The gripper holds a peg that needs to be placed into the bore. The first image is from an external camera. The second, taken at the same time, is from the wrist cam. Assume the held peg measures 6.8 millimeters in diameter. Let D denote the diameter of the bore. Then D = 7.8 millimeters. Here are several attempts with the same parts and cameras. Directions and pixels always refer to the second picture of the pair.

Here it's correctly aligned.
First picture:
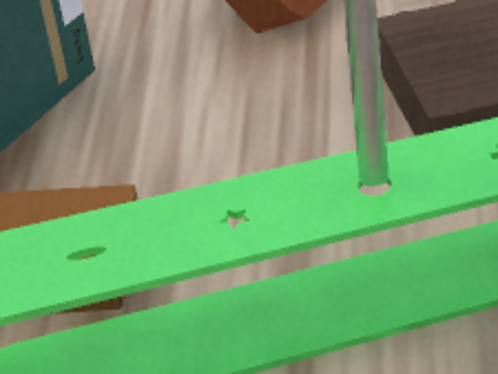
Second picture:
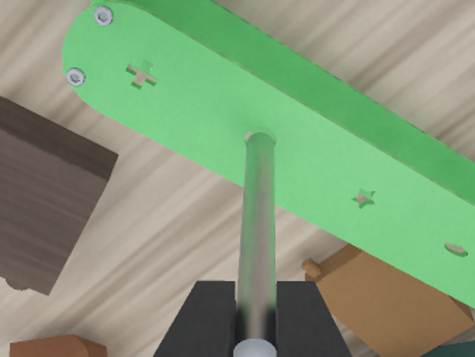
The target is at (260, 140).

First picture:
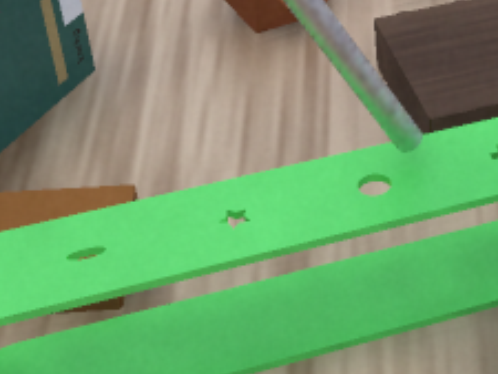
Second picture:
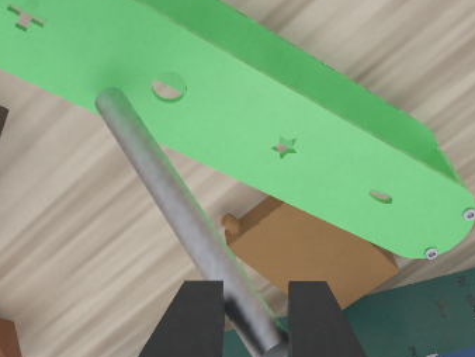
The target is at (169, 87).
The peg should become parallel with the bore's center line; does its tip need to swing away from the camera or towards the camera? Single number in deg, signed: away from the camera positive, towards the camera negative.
9
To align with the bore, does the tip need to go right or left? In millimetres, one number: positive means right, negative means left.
12.7
